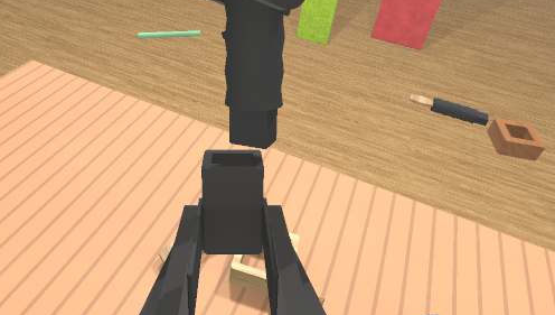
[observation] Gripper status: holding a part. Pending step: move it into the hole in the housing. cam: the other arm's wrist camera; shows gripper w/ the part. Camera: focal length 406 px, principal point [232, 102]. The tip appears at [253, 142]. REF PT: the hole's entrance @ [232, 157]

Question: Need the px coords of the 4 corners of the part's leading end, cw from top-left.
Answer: [230, 143], [241, 135], [275, 141], [266, 149]

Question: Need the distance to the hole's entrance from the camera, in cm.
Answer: 10.1 cm

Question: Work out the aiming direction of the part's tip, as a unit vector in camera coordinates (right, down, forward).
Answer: [0.00, 0.97, 0.25]

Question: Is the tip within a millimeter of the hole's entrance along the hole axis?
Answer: No

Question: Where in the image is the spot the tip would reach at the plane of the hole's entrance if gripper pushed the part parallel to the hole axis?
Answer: [252, 158]

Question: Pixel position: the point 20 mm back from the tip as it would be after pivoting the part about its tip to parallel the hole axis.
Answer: [254, 60]

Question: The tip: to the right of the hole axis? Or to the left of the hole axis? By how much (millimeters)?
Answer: Right, 5.0 mm

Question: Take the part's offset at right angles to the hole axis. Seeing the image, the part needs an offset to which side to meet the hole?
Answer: The left

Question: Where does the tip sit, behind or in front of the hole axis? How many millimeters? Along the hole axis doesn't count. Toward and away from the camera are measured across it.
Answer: In front, 0.1 mm

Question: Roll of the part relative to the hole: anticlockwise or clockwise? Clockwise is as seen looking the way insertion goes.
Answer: Clockwise

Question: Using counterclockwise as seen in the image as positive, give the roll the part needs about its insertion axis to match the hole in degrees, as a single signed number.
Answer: 26
